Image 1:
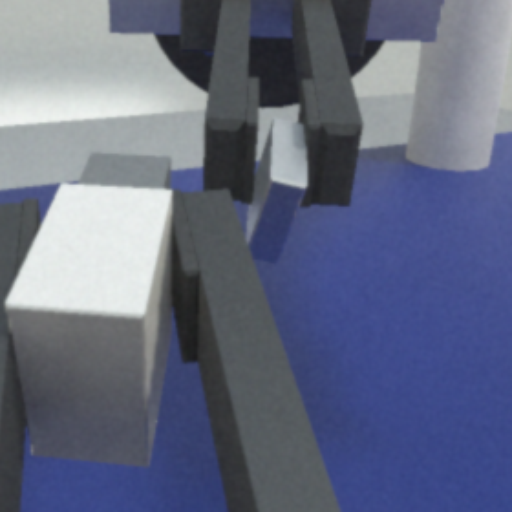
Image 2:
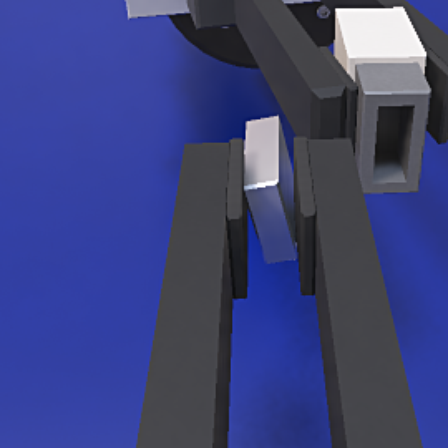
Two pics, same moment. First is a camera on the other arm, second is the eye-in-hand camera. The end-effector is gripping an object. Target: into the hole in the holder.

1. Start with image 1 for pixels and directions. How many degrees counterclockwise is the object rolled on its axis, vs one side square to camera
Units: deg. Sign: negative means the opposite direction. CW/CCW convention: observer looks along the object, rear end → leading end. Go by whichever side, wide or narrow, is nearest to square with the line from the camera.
14
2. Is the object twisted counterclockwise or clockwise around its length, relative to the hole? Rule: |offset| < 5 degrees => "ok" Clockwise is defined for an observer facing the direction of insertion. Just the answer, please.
counterclockwise
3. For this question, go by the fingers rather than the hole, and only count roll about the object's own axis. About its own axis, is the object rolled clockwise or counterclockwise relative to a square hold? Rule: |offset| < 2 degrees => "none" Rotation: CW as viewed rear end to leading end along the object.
counterclockwise
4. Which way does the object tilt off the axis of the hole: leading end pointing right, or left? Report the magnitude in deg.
1 degree left
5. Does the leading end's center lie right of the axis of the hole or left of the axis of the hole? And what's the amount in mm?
22.1 mm right
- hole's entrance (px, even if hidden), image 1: [133, 215]
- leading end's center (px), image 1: [274, 223]
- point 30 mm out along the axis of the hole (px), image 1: [158, 130]
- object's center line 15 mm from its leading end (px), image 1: [276, 175]
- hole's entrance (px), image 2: [392, 145]
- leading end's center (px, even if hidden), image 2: [272, 154]
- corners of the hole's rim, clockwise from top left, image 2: [378, 106], [414, 105], [406, 182], [372, 183]
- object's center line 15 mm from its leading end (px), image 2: [272, 203]
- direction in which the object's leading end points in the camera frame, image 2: [-0.06, -0.57, 0.82]
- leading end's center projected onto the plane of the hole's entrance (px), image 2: [272, 151]
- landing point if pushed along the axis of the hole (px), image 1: [274, 227]
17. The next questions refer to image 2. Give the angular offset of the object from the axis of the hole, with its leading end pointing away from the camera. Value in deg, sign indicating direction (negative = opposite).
1
